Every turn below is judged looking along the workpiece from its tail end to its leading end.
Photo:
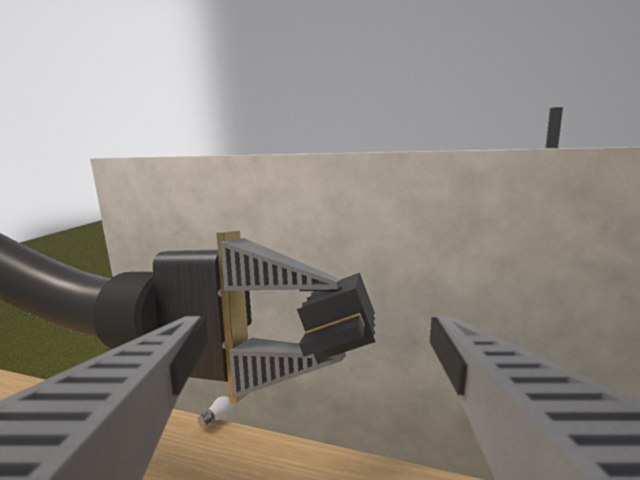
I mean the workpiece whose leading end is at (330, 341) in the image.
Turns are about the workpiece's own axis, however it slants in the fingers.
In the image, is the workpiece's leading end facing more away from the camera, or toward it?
Toward

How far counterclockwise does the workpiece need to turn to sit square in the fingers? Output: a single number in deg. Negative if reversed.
17
